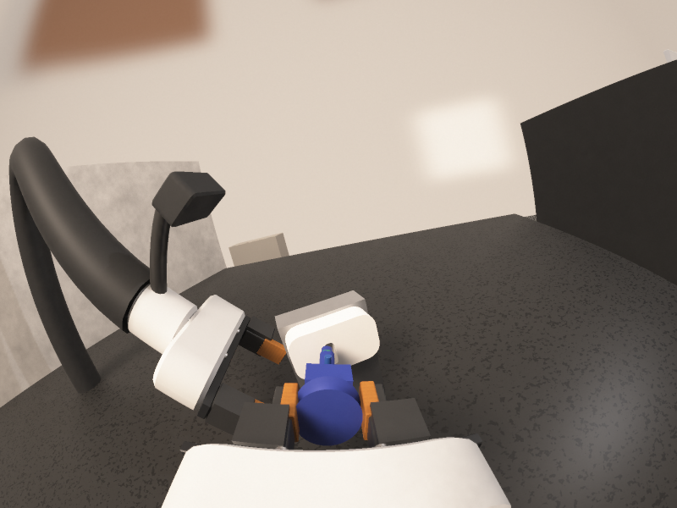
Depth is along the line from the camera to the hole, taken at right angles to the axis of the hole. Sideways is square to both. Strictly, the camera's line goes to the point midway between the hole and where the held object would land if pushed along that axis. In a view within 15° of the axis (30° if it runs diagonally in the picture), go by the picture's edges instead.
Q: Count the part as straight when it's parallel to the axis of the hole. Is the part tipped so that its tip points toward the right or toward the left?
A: Its tip points toward the right.
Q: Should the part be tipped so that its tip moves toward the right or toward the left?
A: Its tip should move toward the left.
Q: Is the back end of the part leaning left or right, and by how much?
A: Left, 15°
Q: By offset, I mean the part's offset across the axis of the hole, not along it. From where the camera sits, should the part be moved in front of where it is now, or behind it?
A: behind
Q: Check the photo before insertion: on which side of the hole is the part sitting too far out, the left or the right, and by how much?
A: The left, 3.7 mm
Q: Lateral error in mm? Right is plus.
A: -3.7 mm
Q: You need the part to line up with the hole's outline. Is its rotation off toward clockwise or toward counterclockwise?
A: It's off toward clockwise.
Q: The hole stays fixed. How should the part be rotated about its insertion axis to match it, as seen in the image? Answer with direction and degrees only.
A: counterclockwise 17 degrees
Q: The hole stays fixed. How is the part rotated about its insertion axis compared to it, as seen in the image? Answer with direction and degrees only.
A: clockwise 17 degrees
